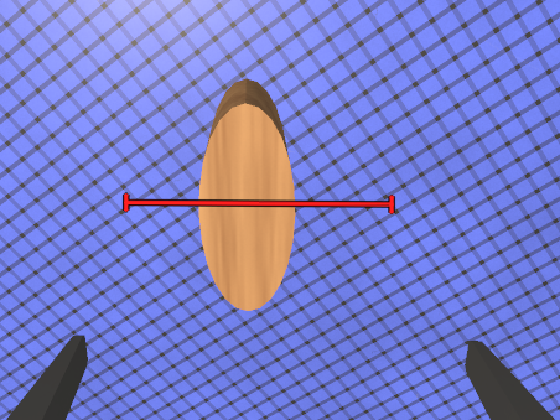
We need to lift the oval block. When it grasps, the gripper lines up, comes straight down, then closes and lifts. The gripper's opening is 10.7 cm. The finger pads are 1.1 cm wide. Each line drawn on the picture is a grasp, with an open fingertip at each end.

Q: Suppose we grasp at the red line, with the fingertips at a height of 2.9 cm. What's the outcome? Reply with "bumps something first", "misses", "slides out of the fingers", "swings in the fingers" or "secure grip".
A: secure grip
